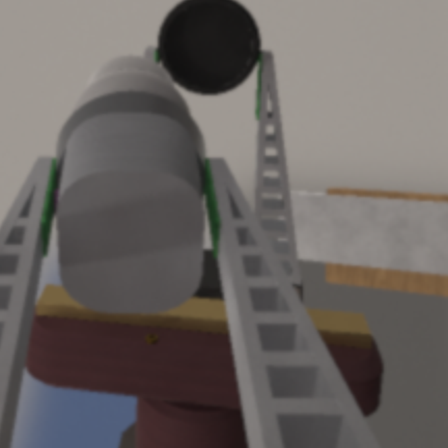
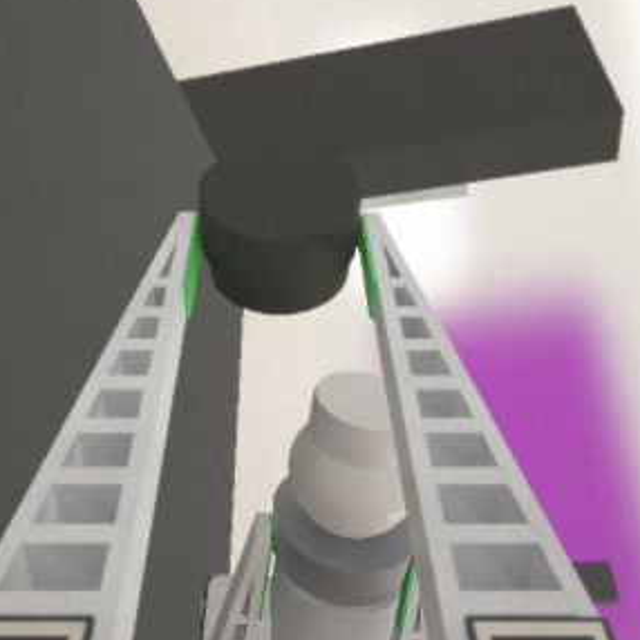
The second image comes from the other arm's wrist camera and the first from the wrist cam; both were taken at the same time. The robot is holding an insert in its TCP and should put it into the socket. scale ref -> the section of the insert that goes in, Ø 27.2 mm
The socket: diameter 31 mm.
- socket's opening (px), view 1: [208, 46]
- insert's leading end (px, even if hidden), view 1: [130, 93]
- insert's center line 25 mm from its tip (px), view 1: [130, 137]
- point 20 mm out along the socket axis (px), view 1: [206, 50]
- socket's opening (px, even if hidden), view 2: [279, 264]
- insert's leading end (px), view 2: [365, 398]
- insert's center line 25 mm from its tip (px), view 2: [350, 482]
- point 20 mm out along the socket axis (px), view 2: [279, 320]
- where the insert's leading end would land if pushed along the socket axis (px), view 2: [375, 303]
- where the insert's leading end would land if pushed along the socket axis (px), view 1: [144, 80]
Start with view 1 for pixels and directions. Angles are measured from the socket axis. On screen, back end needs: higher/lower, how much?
Higher, 20.3°
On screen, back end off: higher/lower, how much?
Lower, 20.3°
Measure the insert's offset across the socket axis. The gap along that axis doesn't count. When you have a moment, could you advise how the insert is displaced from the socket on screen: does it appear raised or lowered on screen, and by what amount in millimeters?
Lowered, 12 mm
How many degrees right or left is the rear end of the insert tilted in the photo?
7.4° right.
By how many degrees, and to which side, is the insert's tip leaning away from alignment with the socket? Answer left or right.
7.4 degrees, left
